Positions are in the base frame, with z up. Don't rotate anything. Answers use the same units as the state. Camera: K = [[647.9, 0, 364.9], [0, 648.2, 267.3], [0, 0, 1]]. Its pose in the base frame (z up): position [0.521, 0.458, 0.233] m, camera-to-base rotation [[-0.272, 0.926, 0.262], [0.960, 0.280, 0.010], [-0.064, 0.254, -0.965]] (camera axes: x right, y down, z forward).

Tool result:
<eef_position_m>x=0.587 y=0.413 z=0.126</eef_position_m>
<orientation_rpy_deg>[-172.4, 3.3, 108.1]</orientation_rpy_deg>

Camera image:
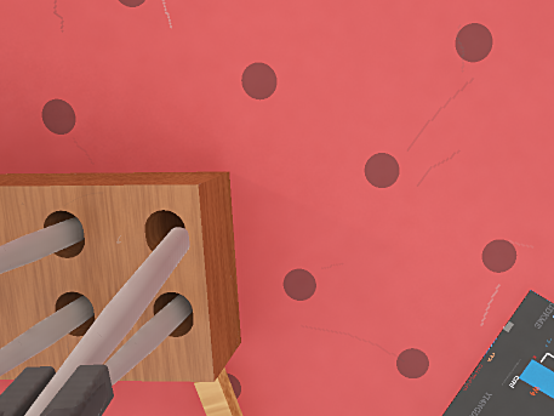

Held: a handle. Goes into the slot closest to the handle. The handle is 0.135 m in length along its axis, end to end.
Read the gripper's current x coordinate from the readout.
0.587
